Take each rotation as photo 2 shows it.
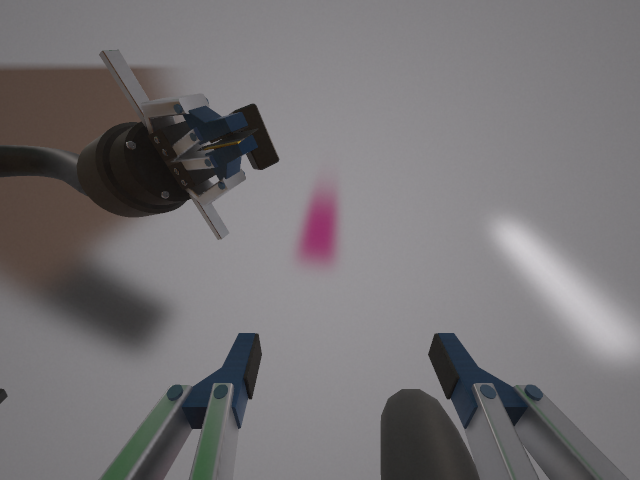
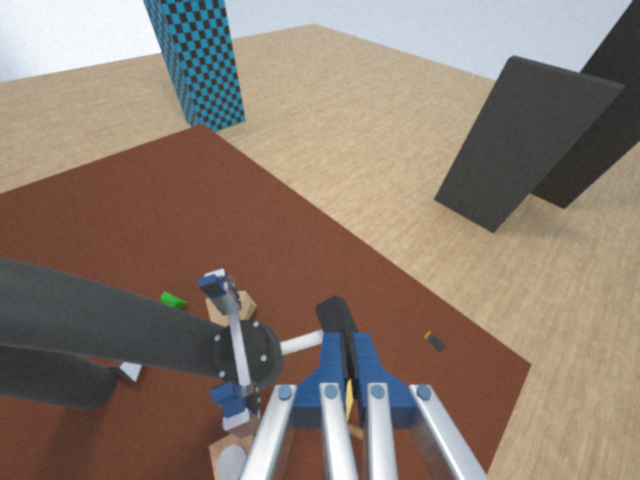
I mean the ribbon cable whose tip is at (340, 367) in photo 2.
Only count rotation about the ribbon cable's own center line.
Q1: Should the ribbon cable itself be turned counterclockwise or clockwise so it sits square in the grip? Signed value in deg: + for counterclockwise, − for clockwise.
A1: -9
